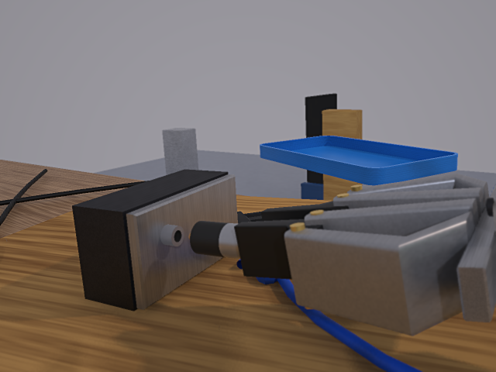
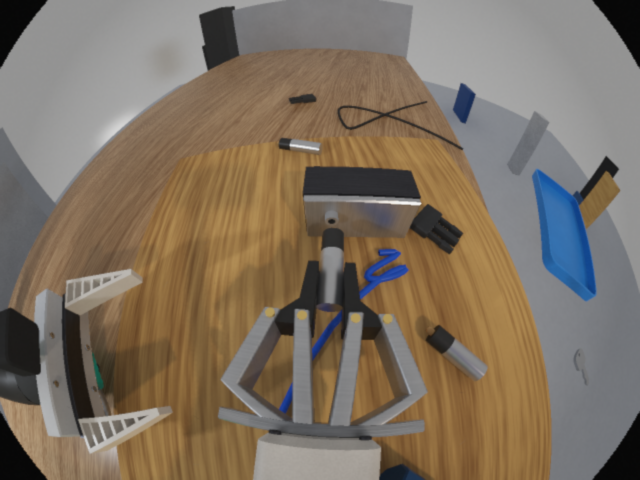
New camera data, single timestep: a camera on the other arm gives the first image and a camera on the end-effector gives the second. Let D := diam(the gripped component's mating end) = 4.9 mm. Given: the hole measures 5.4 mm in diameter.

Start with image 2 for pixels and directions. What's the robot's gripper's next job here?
Swing the gripped component's tail end 2° right and 3° to the far side, pivoting on its tip. Move the gripped component 0.0012 m left. Then guide it straight in.

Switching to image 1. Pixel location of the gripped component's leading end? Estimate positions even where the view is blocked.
x=191, y=236

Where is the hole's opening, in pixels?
x=177, y=236

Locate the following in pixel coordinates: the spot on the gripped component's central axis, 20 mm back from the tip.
x=229, y=240

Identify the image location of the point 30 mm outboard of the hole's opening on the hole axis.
x=236, y=244

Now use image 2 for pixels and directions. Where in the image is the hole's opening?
x=331, y=221

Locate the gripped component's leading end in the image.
x=333, y=228

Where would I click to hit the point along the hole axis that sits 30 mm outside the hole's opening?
x=331, y=259

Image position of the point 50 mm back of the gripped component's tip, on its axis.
x=329, y=299

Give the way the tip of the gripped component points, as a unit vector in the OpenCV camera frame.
[0.07, -0.80, 0.59]

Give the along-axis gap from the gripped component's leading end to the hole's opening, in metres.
0.0063 m

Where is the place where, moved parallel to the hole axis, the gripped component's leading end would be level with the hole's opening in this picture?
x=333, y=221

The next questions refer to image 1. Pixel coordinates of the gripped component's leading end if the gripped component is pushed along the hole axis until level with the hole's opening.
x=179, y=234

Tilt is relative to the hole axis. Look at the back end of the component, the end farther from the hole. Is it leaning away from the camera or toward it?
Toward it

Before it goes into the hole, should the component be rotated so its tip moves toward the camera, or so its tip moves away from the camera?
It should be rotated so its tip moves toward the camera.
